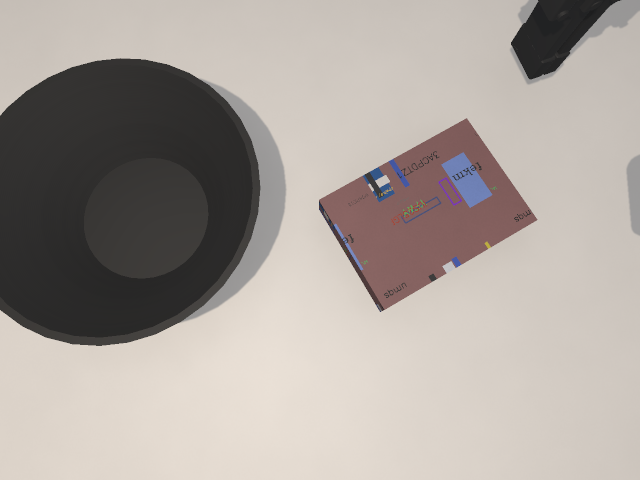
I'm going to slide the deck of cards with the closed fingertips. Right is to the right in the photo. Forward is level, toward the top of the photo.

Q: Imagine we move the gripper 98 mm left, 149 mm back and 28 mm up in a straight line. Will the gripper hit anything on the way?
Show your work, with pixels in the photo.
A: Path of the gripper's tip: (532, 56) to (364, 332)
Height above the table: 18 mm to 46 mm
Nothing is in the way.
Answer: No
